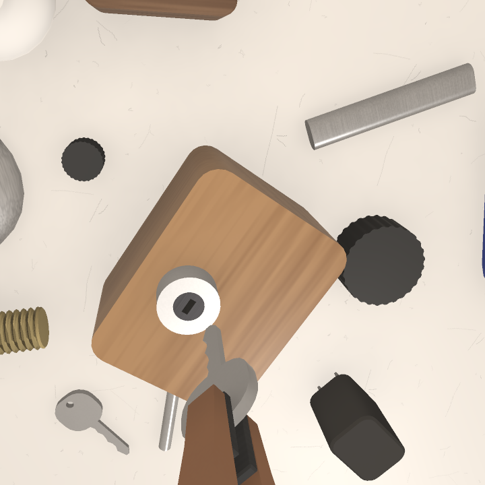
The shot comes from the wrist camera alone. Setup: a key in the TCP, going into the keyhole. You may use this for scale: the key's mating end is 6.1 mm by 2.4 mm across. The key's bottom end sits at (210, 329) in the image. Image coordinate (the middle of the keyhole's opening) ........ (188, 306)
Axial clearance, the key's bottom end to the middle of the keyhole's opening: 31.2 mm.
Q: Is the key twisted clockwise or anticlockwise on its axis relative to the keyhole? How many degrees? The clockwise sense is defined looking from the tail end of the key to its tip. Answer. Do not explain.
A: clockwise, 14°
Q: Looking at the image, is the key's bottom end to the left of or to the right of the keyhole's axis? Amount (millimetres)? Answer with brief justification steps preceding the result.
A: Tip at (210, 329), keyhole at (188, 306)
Gap along the axis ≈ 31.2 mm
Pushed straight in, it lands at (202, 288)
Its miss has a component of 16.1 px to the right
Scale that way ≈ 2.64 px/mm
Offset = 16.1 / 2.64 = 6.1 mm
Answer: right, 6.1 mm
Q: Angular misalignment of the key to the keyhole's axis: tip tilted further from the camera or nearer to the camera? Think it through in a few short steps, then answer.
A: Tip at (210, 329)
30 mm back along its center line: (216, 380)
If it were straight, that would be at (221, 384)
The difference has a component of 5.1 px nearer to the camera
At about 3.12 px/mm, that's 5.1 / 3.12 = 1.6 mm
Its tail end leans asin(1.6 / 30) = 3° that way, so its tip points further from the camera
Answer: further
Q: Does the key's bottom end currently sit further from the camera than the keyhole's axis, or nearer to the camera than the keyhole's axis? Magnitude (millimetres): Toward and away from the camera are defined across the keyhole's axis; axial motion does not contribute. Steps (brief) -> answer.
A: Tip at (210, 329), keyhole at (188, 306)
Gap along the axis ≈ 31.2 mm
Pushed straight in, it lands at (202, 288)
Its miss has a component of 15.6 px nearer to the camera
Scale that way ≈ 2.36 px/mm
Offset = 15.6 / 2.36 = 6.6 mm
Answer: nearer, 6.6 mm
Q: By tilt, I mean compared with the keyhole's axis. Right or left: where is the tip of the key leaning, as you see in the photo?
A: right
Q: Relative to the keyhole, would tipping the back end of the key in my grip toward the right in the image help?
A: Yes
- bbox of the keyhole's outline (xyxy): [181, 298, 196, 314]
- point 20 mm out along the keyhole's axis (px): (192, 333)
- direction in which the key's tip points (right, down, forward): [-0.11, -0.30, 0.95]
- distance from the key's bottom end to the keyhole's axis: 9.0 mm
